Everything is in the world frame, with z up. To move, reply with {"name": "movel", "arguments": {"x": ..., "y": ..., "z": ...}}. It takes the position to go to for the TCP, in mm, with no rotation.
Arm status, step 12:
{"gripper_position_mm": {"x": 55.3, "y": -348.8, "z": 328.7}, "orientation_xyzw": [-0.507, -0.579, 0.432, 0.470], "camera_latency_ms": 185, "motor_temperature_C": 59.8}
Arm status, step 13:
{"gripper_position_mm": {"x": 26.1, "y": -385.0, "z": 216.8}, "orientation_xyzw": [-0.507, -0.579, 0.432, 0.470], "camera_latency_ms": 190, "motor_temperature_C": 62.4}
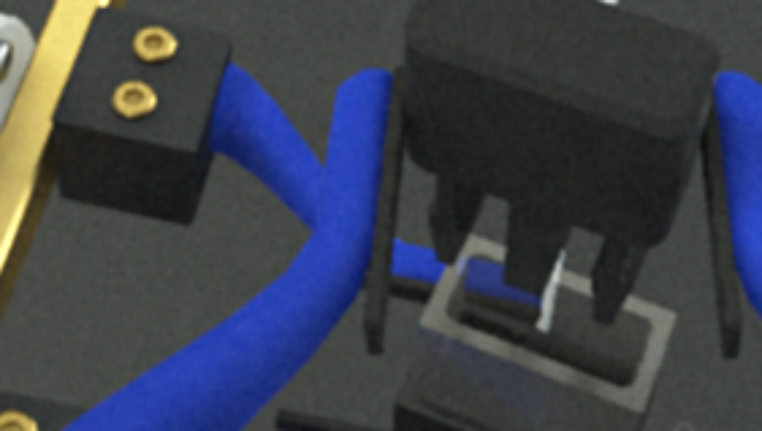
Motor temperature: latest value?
62.4 C
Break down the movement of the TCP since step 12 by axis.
{"x": -29.2, "y": -36.2, "z": -111.9}
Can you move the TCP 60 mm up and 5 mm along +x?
{"name": "movel", "arguments": {"x": 31.1, "y": -385.0, "z": 276.8}}
